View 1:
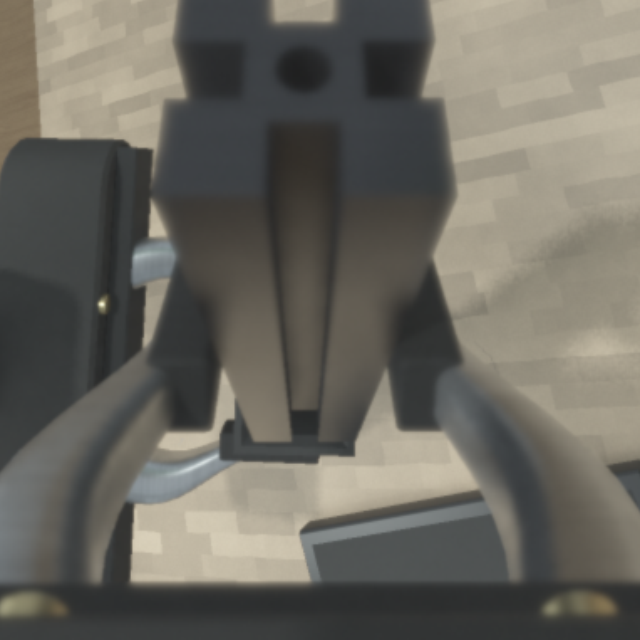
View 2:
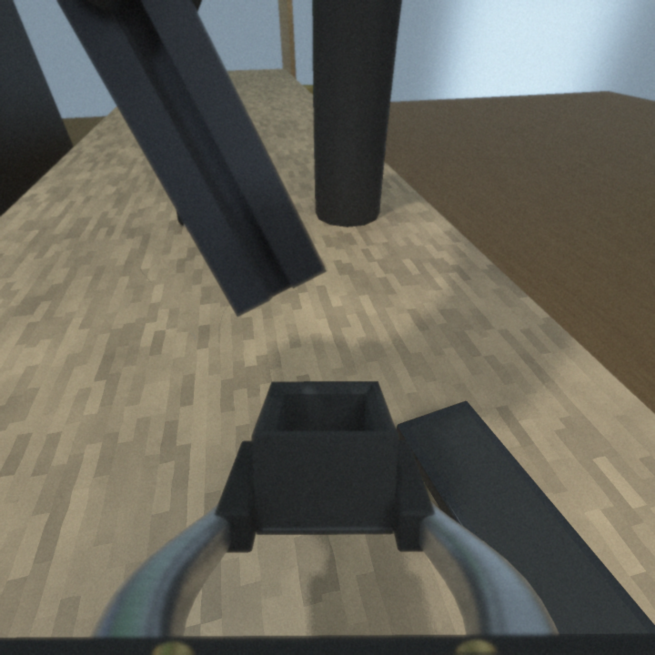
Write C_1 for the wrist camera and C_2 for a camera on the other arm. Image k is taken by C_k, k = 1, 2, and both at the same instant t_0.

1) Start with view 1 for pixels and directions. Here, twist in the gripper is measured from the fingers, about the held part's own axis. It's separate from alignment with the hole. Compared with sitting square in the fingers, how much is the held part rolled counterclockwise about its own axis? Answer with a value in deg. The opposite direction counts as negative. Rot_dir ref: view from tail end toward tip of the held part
0
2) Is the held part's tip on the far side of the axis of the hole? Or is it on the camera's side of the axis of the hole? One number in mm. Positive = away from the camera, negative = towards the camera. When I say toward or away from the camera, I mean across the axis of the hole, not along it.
-8.9
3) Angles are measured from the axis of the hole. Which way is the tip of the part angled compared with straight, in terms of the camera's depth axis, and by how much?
Away from the camera, 27°
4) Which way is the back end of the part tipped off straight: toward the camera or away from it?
The back end is tipped toward the camera.
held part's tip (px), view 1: (304, 385)
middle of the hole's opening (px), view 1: (295, 389)
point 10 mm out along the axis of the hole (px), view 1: (294, 403)
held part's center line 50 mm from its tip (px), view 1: (304, 316)
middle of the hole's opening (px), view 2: (324, 404)
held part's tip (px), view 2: (285, 288)
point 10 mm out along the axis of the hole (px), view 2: (324, 363)
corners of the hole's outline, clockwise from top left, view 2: (284, 386), (365, 386), (376, 426), (273, 426)
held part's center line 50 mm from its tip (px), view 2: (165, 62)
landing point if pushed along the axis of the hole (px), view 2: (288, 399)
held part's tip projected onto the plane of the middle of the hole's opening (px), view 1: (306, 350)
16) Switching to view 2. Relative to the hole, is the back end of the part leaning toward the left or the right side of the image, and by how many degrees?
Toward the left side, 27 degrees
